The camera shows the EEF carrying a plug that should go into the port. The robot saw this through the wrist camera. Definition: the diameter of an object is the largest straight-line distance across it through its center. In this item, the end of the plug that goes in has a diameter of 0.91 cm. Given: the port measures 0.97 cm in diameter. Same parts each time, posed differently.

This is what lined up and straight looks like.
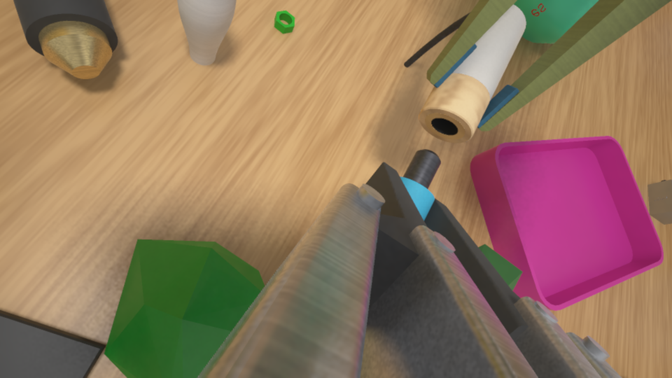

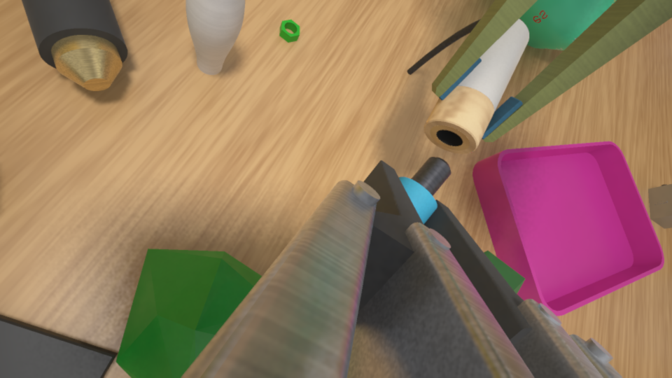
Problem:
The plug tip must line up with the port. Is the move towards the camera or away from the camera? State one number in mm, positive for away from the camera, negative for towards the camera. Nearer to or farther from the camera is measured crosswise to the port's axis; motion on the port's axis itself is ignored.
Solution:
1.9

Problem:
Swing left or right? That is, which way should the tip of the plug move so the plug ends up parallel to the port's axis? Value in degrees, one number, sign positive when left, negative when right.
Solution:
11.8

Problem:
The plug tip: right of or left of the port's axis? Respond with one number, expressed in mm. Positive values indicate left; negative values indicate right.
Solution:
-1.6

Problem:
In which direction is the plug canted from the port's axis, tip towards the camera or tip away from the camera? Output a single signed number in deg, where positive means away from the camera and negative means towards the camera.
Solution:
2.9
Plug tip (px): [441, 163]
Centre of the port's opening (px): [449, 138]
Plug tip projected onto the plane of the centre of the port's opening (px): [455, 137]
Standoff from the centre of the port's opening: 11.1 mm
